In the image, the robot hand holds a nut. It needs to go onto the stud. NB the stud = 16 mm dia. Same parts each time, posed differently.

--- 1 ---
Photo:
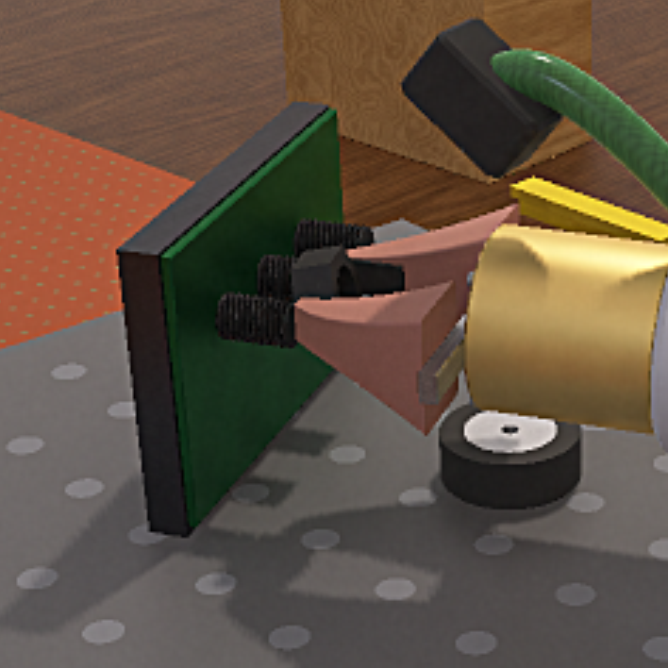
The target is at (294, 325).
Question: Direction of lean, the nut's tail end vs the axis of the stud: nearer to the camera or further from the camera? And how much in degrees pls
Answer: 0°

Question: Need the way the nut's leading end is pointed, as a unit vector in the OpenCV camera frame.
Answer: [-0.97, 0.13, 0.22]

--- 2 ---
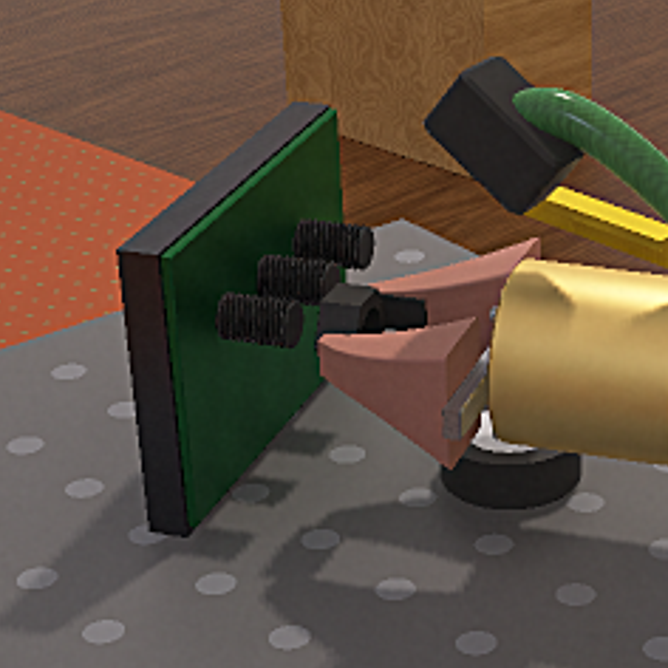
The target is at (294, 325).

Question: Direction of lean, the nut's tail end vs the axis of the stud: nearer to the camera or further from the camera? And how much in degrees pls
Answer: 0°

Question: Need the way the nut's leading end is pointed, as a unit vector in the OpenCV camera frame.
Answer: [-0.97, -0.14, 0.22]

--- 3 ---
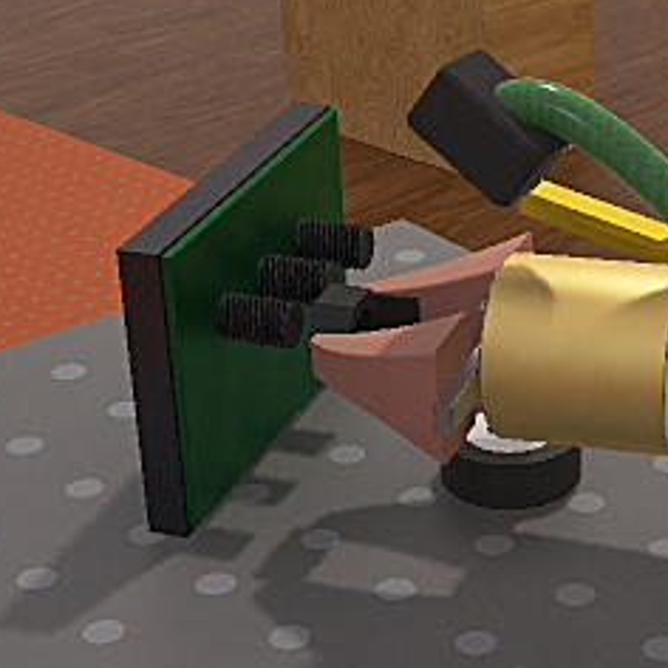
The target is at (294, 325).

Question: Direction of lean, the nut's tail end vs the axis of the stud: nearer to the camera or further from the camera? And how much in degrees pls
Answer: 0°

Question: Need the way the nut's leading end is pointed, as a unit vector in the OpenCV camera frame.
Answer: [-0.97, -0.14, 0.21]

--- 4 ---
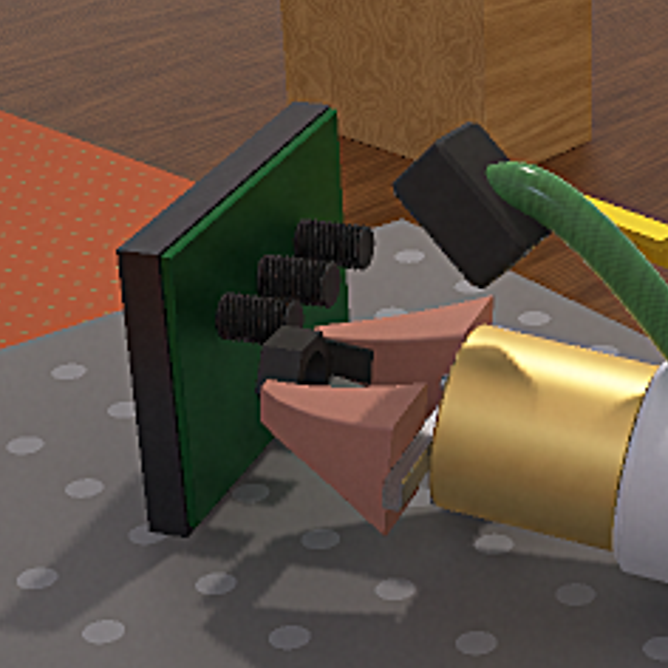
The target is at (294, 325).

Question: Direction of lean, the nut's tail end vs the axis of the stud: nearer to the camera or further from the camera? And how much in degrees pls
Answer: 1° nearer

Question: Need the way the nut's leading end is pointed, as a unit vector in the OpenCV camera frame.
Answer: [-0.96, -0.15, 0.24]

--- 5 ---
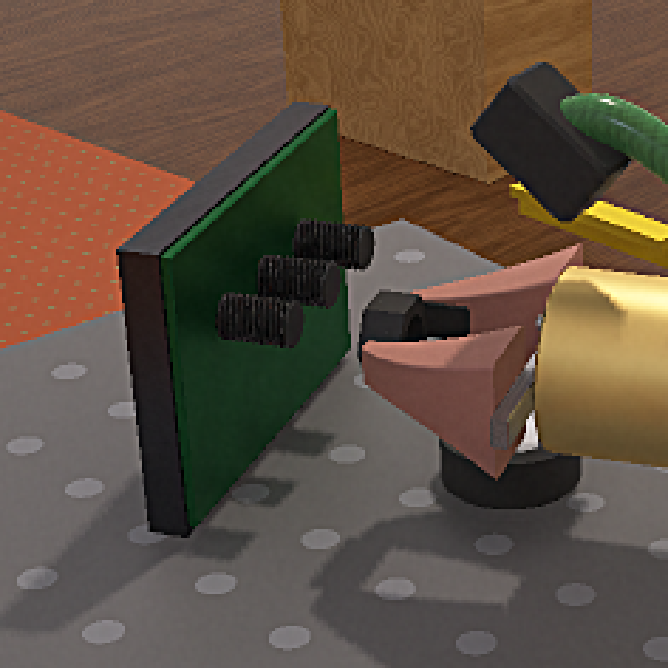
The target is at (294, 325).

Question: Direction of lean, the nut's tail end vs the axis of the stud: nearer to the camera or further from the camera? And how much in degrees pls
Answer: 0°

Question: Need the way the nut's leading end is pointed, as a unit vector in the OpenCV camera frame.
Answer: [-0.97, -0.14, 0.22]

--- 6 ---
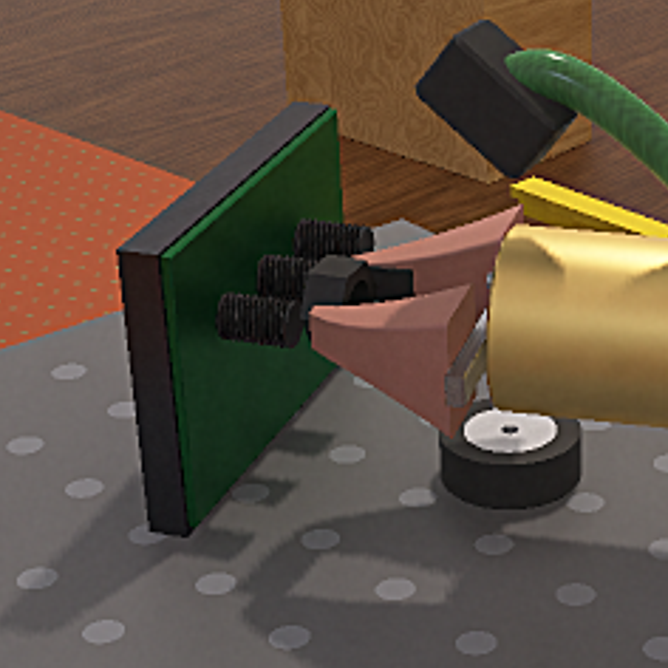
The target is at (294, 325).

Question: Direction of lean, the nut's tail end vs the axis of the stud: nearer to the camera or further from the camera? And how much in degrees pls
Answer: 3° nearer

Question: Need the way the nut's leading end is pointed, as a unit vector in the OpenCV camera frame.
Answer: [-0.95, -0.17, 0.26]

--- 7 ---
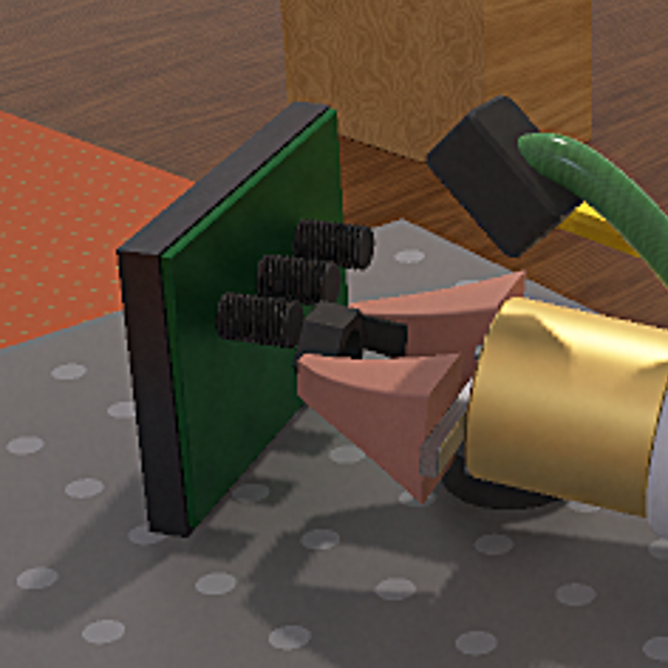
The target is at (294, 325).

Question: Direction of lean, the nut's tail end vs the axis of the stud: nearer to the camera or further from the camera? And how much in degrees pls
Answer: 2° further

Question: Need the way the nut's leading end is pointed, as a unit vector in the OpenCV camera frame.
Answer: [-0.96, -0.22, 0.17]

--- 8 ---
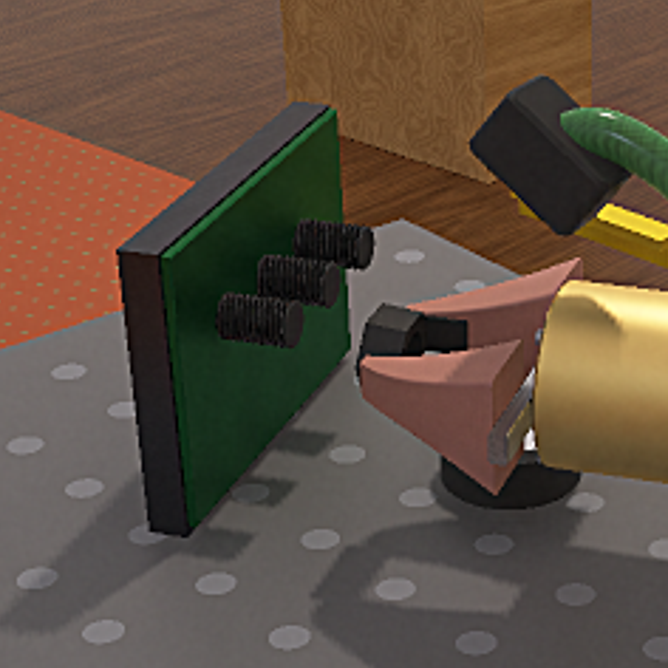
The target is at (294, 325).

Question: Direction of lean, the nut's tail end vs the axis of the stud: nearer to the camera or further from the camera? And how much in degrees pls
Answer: 3° further

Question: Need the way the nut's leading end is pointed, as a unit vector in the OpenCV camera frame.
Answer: [-0.96, -0.22, 0.16]
